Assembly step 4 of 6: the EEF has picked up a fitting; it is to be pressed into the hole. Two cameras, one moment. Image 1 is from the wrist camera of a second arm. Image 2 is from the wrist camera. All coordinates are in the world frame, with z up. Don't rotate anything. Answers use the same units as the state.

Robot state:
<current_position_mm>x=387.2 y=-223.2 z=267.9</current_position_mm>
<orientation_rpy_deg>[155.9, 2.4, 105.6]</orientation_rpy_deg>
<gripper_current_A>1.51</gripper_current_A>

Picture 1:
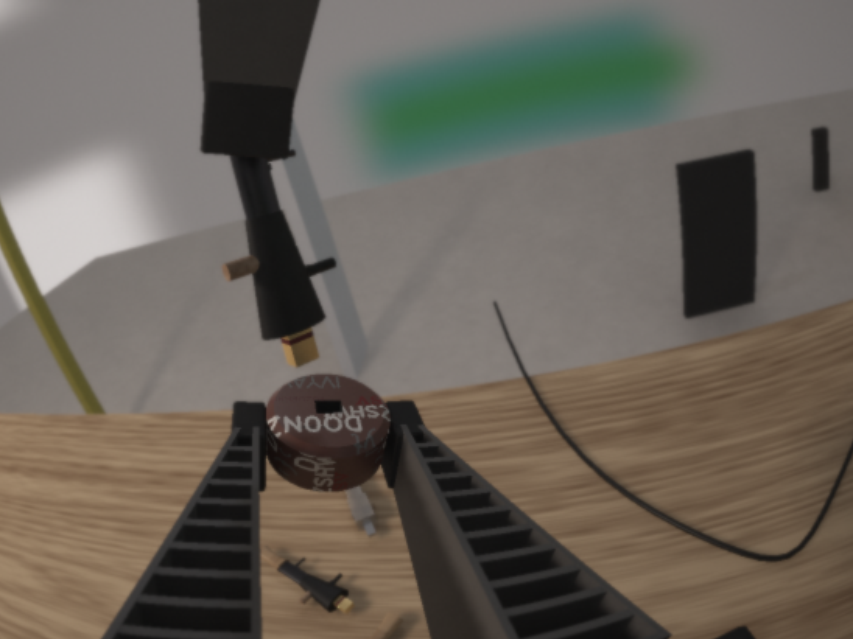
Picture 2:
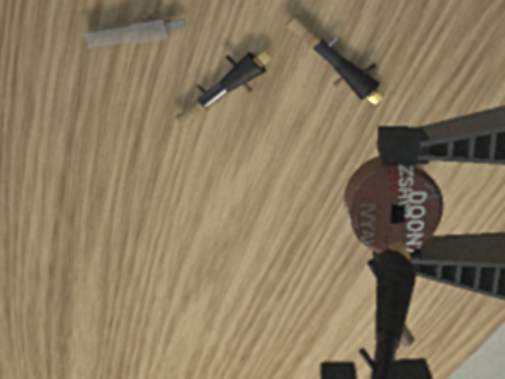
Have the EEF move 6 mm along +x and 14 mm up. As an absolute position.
x=393.2 y=-223.2 z=281.9
